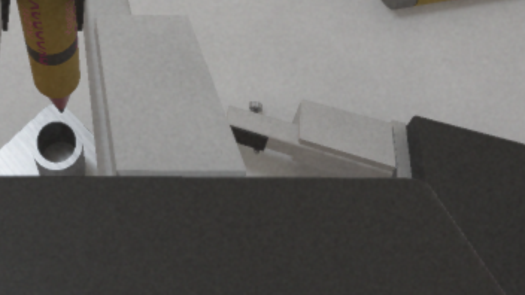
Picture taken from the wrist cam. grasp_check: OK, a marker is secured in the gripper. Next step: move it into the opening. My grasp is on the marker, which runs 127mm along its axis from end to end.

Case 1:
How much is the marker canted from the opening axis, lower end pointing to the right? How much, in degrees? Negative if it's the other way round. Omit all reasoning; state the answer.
-1
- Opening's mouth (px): (56, 141)
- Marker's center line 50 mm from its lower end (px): (53, 53)
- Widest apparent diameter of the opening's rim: 42 px
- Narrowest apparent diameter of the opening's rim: 40 px
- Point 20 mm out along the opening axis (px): (52, 125)
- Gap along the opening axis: 3.7 cm
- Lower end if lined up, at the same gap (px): (49, 109)
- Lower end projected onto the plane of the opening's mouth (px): (67, 142)
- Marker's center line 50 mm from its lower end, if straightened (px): (51, 53)
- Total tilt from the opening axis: 1°
